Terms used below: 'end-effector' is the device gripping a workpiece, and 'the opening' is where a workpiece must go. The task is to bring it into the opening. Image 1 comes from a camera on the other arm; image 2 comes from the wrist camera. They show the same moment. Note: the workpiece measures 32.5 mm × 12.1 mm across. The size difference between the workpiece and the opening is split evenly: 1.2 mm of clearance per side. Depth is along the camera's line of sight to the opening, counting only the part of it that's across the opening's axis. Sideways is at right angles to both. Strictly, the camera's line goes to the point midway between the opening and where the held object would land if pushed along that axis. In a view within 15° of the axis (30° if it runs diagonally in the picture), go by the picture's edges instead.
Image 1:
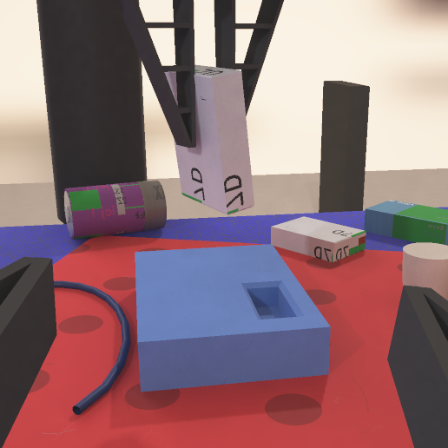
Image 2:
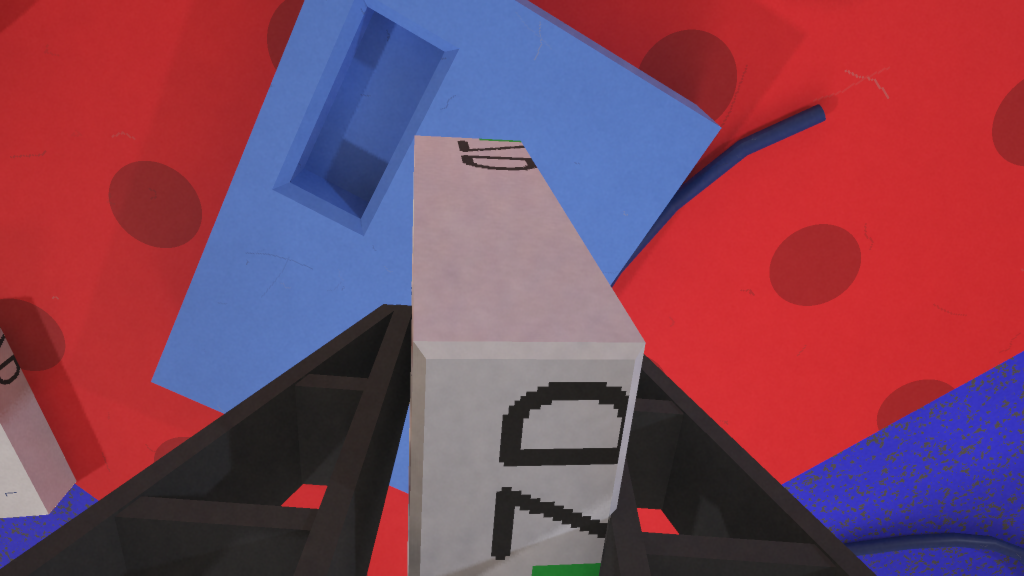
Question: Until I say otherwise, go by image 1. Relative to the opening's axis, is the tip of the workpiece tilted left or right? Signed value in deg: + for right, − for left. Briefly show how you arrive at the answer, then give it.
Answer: Tip at x=217, y=201
30 mm back along its center line: x=207, y=123
If it were straight, that would be at x=215, y=121
The difference has a component of 7.7 px left
At about 2.73 px/mm, that's 7.7 / 2.73 = 2.8 mm
Its back end leans asin(2.8 / 30) = 5° that way, so its tip points right
Answer: 5
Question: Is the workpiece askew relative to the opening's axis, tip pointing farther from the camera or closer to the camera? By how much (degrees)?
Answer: farther, 6°
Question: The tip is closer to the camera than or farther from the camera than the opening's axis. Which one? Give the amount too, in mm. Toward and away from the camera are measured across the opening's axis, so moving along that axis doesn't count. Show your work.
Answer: Image 1: tip at x=217, y=201, opening at x=270, y=298
Image 2: tip at x=461, y=268, opening at x=361, y=122
Let g be the gap along the axis, d the offset away from image 1's camera, and s the offset to the right in image 1
s ≈ -21.3 mm
In image 1 it looks 37.0 mm out along the axis: 0.92 g + 0.39 d + 0.02 s = 37.0
In image 2 it looks 4.4 mm out along the axis: 0.31 g + 0.94 d + 0.11 s = 4.4
Solving: g = 43.8 mm, d = -7.3 mm
Answer: closer, 7.3 mm
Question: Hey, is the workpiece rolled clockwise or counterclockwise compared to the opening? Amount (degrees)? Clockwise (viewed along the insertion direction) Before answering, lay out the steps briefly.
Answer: Across its tip, its midline runs from x=205, y=205 to x=228, y=197
Matched to the opening, that would run from x=203, y=203 to x=230, y=198
So it's rolled about 25° counterclockwise
Answer: counterclockwise, 25°
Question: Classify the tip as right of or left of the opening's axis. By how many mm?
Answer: left, 21.3 mm
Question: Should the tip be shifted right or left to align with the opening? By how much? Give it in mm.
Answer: right, 21.3 mm
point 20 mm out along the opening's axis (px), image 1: x=271, y=253
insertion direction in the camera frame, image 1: [0.00, 0.95, 0.32]
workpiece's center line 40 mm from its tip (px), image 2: x=494, y=483
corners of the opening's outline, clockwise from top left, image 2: x=364, y=7, x=443, y=53, x=358, y=222, x=286, y=185
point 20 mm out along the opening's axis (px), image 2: x=333, y=152
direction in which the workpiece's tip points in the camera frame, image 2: [-0.13, -0.41, 0.90]
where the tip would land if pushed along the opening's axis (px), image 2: x=481, y=168
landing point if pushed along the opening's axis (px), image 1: x=218, y=305
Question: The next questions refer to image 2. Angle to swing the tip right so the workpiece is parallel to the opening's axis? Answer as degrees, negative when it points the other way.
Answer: 6
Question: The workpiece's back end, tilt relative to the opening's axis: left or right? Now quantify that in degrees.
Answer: right, 6°
